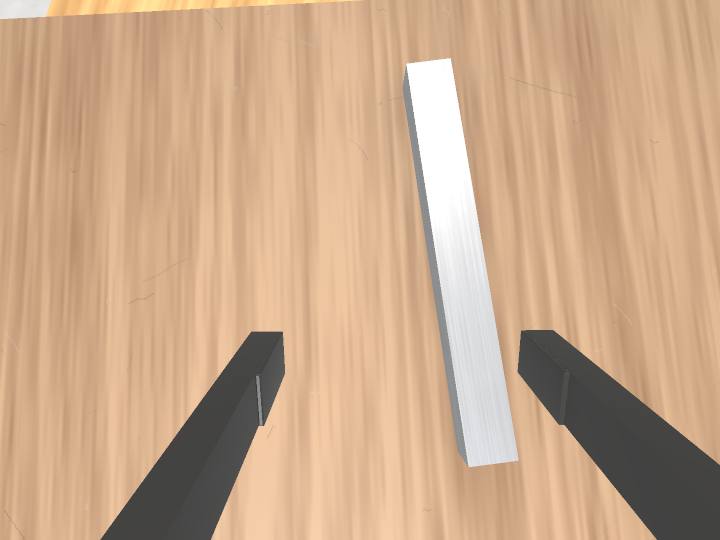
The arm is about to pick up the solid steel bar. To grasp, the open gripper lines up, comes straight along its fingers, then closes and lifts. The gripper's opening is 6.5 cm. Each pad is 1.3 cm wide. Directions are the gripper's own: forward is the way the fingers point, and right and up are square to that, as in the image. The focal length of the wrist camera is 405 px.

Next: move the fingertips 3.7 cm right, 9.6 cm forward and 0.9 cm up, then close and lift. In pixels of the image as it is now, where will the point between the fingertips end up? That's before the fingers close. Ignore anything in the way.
(457, 254)

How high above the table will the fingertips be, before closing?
1.4 cm

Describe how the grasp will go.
It's held firmly, and lifts cleanly.

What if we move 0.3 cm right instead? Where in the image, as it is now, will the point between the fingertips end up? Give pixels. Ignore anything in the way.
(410, 351)

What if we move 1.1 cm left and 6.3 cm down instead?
(361, 538)

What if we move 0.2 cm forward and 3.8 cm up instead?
(402, 214)

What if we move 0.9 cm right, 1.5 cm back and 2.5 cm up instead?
(446, 275)
